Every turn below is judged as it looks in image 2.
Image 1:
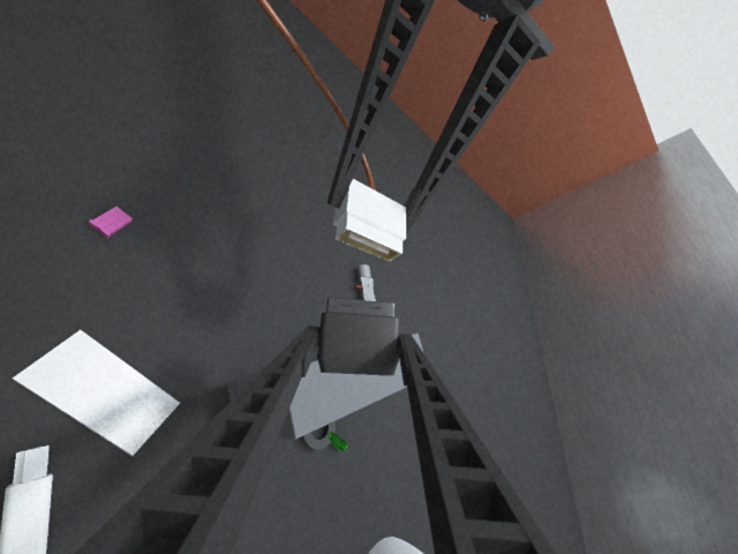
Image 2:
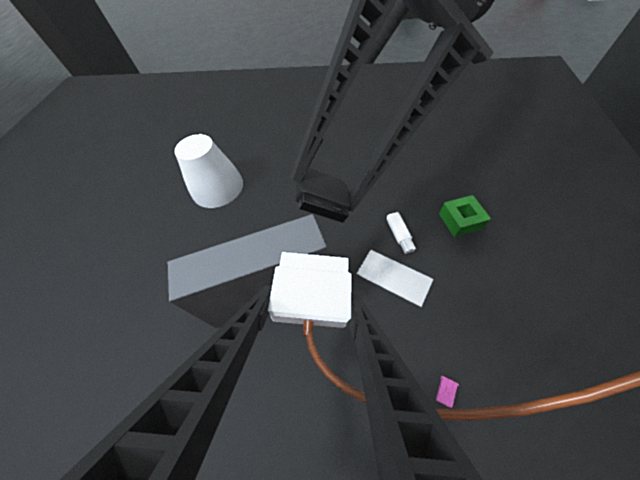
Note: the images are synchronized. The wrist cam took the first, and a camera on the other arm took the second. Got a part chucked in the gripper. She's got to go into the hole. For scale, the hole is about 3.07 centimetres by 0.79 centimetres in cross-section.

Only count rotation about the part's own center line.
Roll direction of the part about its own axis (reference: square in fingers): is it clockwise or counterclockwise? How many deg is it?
Counterclockwise, 9.1 degrees
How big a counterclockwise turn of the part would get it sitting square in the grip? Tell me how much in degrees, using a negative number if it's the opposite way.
-9.1
